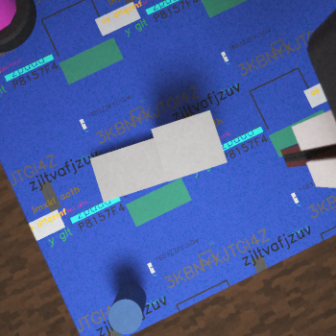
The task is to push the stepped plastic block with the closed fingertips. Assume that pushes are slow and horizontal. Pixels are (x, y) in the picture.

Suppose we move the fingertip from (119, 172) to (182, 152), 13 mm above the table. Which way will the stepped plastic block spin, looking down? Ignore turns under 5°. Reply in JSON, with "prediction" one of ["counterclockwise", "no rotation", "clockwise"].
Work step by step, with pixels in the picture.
In the picture, it goes mostly right.
The center of mass is at (177, 152).
The push's line passes through the center of mass.
Pushing right, through the center of mass, slides it with almost no turn.
Answer: {"prediction": "no rotation"}
